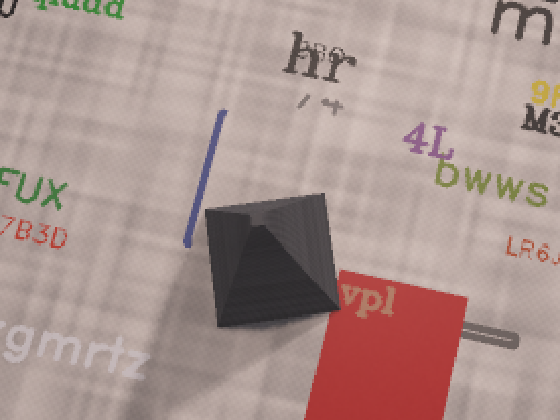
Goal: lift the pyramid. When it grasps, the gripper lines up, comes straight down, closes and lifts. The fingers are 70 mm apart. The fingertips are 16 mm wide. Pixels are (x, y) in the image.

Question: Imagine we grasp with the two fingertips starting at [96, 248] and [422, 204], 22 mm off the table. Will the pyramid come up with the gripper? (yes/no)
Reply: yes
